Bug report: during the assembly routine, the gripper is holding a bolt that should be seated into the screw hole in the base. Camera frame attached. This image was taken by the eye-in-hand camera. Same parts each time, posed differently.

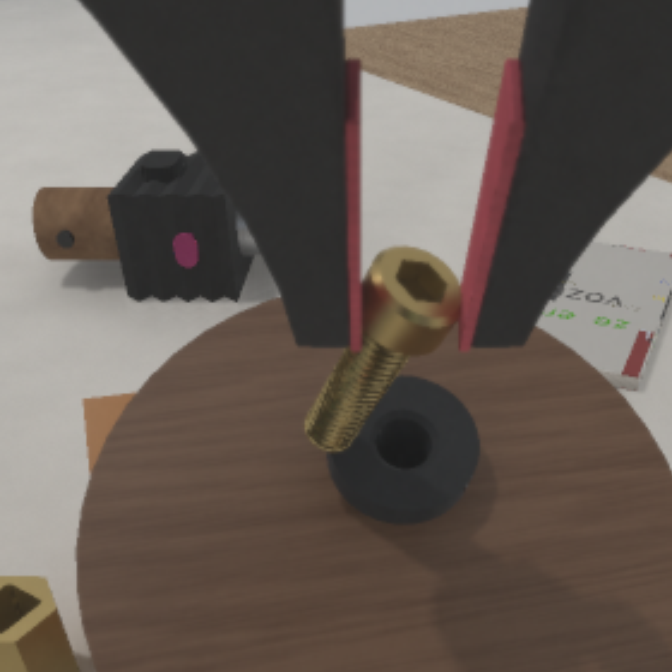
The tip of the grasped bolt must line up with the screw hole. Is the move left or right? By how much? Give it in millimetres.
right, 11.9 mm

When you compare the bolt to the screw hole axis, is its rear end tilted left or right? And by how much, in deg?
right, 15 deg

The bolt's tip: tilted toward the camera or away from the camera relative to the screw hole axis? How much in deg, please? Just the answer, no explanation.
toward, 9 deg

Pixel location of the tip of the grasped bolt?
(327, 431)

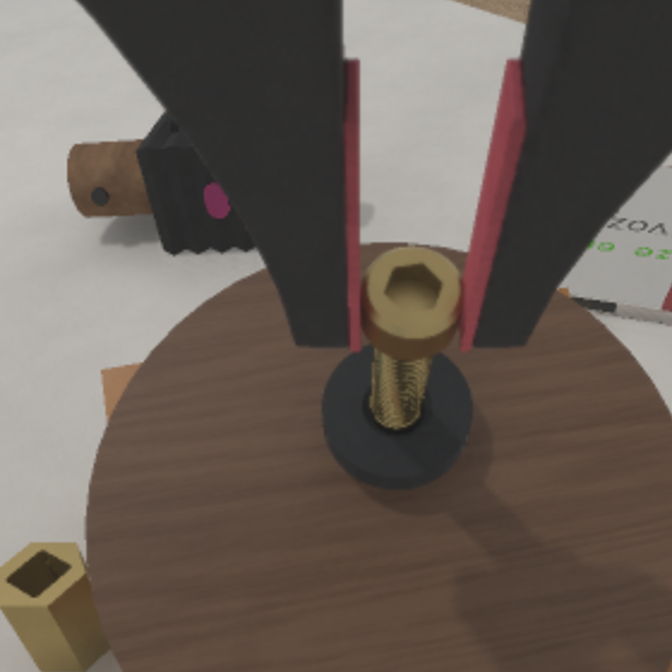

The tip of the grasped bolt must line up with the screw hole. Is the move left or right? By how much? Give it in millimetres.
right, 0.3 mm

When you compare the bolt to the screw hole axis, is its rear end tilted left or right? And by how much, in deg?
right, 2 deg

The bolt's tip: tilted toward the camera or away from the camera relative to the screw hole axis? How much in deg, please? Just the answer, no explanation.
away, 1 deg

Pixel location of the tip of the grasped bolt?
(395, 406)

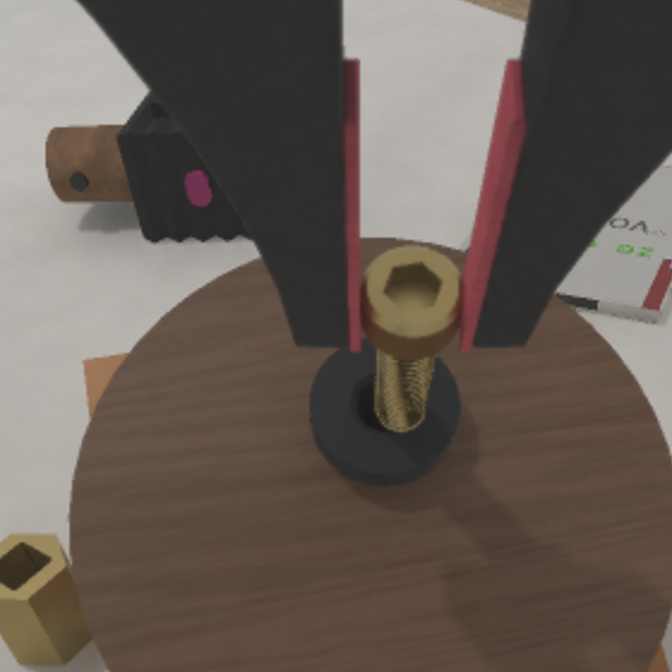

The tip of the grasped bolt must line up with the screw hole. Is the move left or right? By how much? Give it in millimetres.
left, 2.5 mm

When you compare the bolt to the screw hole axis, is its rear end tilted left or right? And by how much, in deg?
left, 2 deg

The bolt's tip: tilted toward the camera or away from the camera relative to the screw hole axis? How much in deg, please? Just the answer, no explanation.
0 deg

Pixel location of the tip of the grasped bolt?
(400, 409)

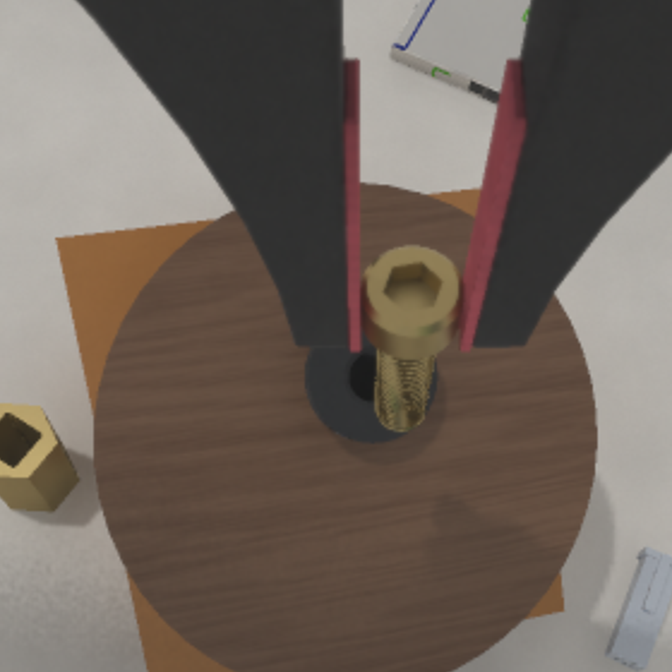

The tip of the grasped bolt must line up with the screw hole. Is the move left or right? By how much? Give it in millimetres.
right, 0.3 mm

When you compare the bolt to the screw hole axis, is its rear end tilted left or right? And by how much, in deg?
left, 10 deg

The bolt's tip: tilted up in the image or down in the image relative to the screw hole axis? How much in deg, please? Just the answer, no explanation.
down, 27 deg

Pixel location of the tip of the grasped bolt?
(400, 409)

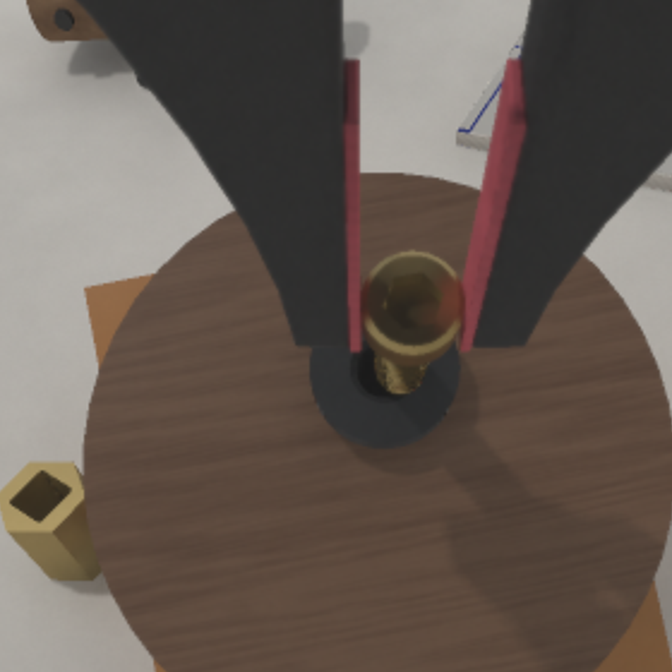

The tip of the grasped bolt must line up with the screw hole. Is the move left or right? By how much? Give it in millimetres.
left, 2.4 mm

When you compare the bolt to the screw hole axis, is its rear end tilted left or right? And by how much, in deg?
0 deg

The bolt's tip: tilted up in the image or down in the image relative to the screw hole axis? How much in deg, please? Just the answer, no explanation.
0 deg

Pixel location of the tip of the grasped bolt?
(400, 370)

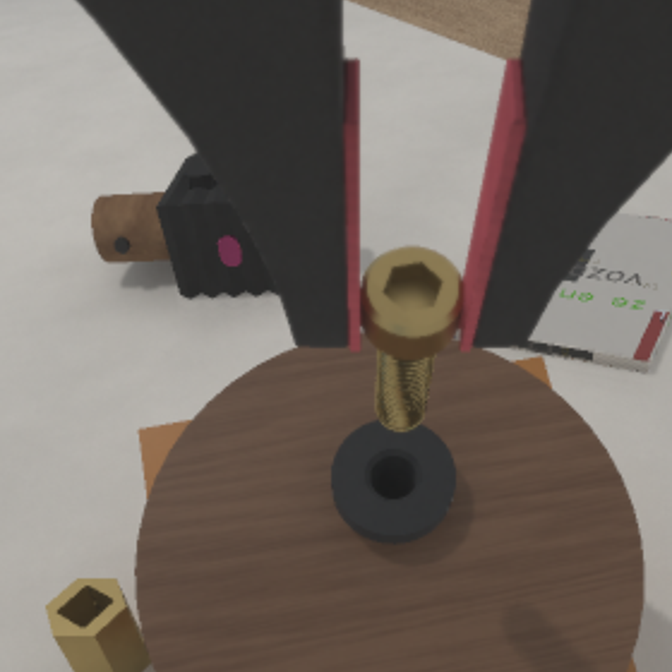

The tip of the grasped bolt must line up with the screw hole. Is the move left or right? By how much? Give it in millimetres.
0.0 mm

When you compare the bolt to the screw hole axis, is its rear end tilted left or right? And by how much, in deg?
0 deg

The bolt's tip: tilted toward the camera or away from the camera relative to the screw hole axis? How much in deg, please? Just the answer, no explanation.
0 deg

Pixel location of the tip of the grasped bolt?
(400, 409)

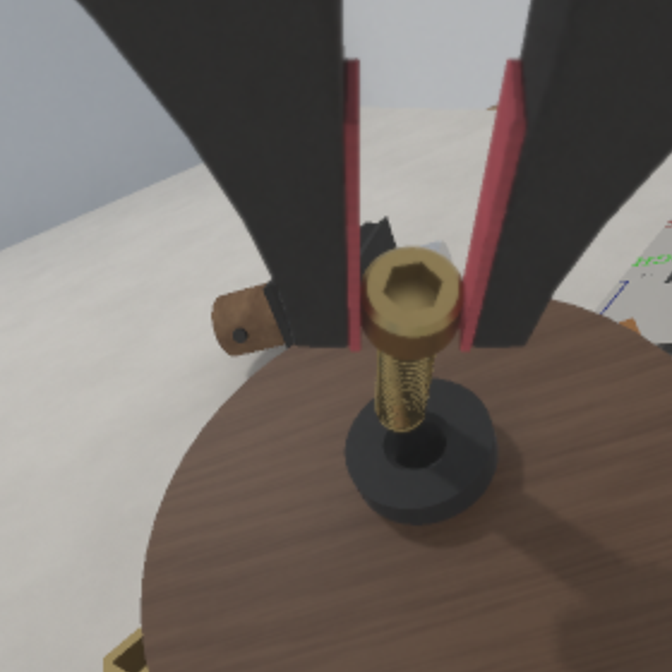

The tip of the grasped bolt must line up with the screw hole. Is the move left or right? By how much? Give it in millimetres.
right, 0.5 mm

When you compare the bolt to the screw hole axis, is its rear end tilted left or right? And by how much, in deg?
right, 12 deg

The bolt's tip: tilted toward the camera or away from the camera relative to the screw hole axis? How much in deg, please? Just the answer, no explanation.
away, 14 deg

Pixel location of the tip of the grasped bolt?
(400, 409)

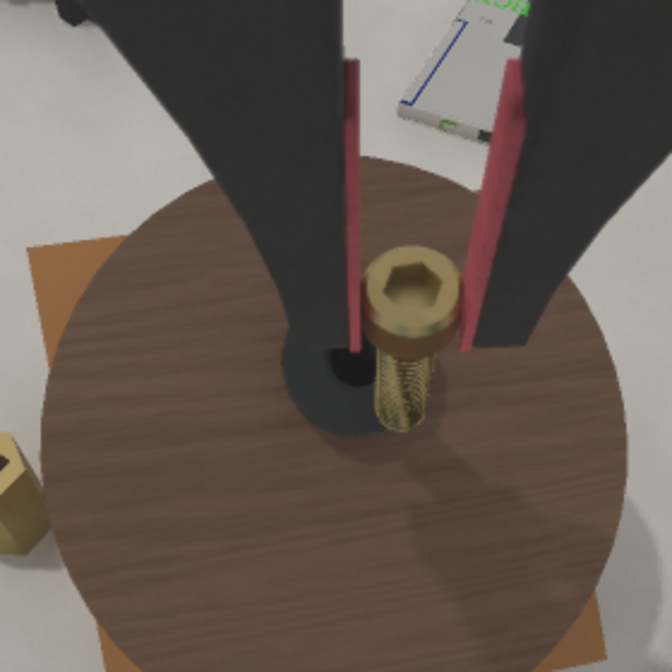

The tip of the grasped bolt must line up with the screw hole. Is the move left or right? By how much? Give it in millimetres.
left, 6.3 mm

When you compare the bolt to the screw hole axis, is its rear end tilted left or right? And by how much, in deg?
left, 7 deg

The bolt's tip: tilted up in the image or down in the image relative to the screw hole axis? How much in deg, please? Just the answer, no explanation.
down, 17 deg

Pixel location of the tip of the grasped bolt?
(400, 409)
